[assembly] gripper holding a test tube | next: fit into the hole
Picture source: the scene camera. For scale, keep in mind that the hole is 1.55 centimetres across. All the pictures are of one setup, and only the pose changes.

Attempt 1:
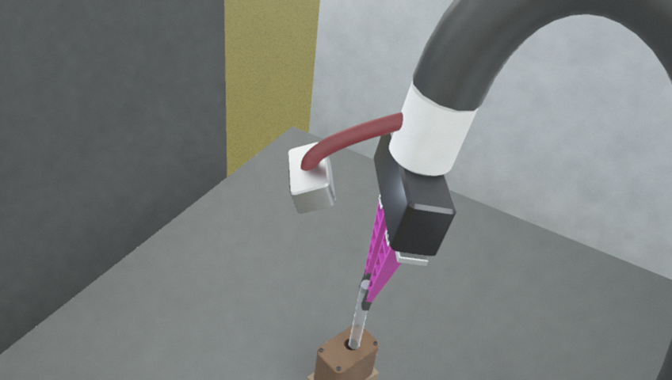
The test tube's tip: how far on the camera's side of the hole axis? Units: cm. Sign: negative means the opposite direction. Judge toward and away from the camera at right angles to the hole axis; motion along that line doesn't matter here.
0.11
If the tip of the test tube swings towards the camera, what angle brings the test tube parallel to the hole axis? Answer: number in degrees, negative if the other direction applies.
5
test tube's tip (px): (354,345)
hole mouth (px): (351,344)
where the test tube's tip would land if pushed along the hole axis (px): (353,345)
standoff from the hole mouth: 0.10 cm

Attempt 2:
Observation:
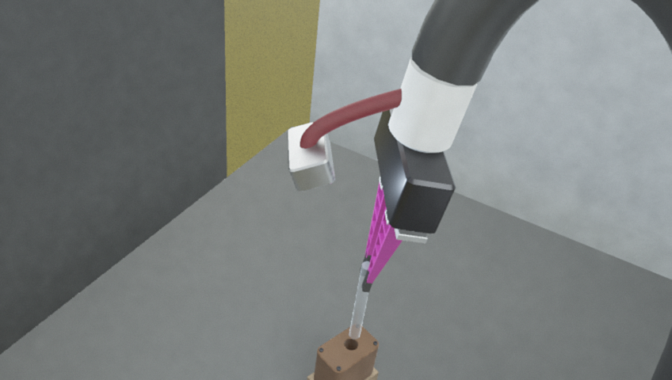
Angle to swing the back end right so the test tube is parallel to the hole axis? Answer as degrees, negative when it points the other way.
0
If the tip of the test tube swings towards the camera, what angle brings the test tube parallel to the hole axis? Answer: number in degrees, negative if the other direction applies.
0
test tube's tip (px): (354,335)
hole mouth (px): (351,344)
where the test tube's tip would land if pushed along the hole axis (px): (352,344)
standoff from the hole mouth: 1.58 cm

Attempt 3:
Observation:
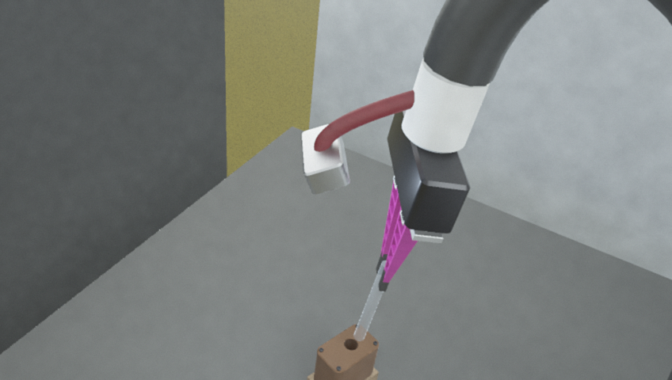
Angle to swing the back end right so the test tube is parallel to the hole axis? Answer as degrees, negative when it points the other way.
-7
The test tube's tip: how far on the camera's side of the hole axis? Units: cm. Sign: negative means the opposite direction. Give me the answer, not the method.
0.15
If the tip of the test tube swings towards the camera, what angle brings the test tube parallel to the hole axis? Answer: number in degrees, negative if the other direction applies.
-5
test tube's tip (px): (358,337)
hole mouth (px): (351,344)
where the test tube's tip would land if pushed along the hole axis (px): (356,346)
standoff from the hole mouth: 1.62 cm

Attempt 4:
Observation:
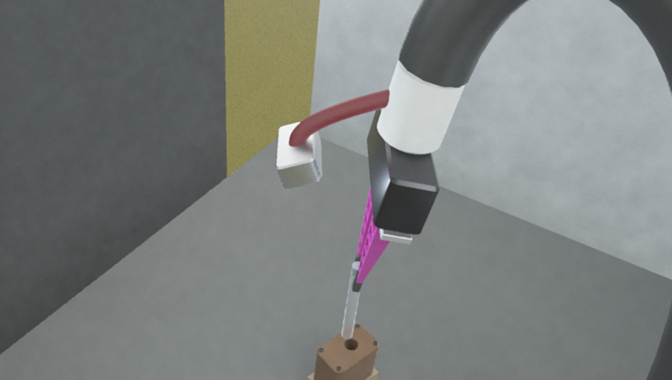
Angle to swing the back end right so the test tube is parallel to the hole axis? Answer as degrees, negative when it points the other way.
0
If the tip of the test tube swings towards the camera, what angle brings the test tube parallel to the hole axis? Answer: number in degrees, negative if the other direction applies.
0
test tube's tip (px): (346,335)
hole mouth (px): (351,344)
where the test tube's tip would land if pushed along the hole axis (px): (345,343)
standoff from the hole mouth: 1.39 cm

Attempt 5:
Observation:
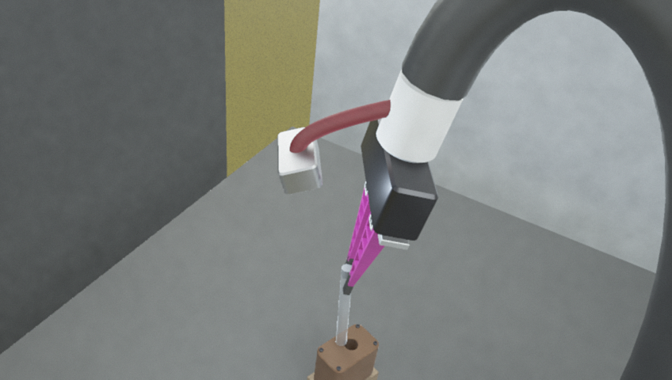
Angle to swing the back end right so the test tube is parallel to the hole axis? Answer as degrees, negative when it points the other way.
3
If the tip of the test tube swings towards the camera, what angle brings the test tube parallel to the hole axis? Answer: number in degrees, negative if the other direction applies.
-4
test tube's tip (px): (341,342)
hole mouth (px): (351,344)
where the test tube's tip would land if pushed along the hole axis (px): (340,342)
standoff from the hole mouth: 0.07 cm

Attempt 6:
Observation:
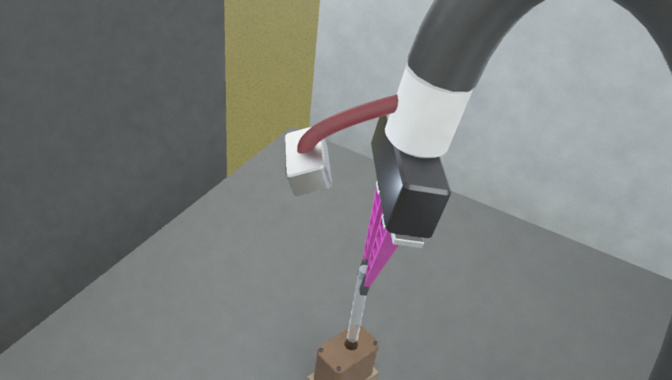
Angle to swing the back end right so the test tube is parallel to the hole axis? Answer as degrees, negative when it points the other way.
0
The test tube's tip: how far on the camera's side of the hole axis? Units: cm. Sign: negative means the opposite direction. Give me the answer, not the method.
0.00
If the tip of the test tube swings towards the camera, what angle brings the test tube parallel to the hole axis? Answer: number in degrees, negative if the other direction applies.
0
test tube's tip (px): (352,338)
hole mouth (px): (351,344)
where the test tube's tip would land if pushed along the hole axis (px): (351,344)
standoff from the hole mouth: 1.05 cm

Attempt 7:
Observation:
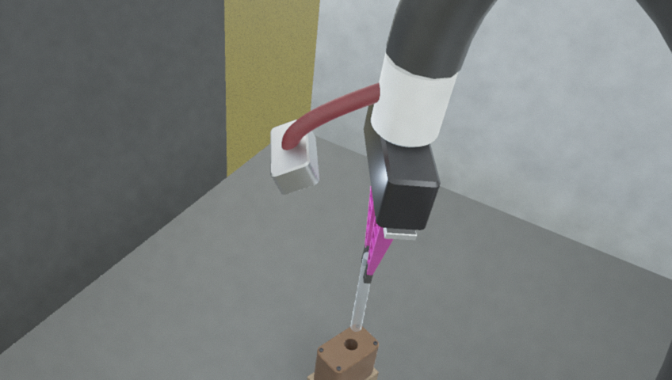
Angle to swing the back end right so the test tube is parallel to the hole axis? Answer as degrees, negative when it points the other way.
0
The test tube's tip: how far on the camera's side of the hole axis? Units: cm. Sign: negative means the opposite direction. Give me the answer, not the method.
-0.09
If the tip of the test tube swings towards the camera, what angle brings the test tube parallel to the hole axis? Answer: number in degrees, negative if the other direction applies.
0
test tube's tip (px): (355,327)
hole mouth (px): (351,344)
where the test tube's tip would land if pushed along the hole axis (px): (352,343)
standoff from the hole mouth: 2.79 cm

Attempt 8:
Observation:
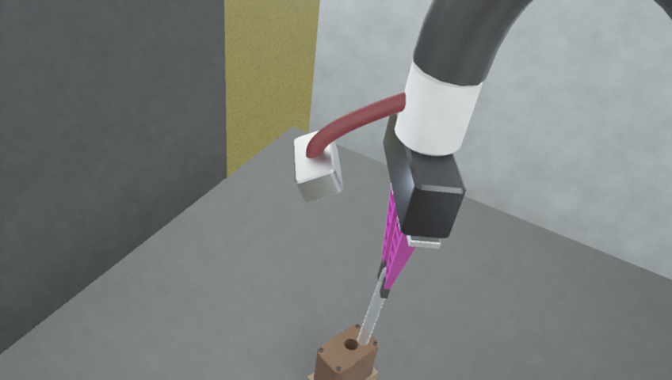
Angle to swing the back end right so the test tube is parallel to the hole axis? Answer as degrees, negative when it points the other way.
-6
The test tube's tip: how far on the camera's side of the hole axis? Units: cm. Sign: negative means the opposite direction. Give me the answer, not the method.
0.88
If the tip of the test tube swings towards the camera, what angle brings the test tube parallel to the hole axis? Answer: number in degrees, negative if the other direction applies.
-2
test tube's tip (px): (362,341)
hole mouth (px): (351,344)
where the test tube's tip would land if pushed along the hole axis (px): (360,352)
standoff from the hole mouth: 2.01 cm
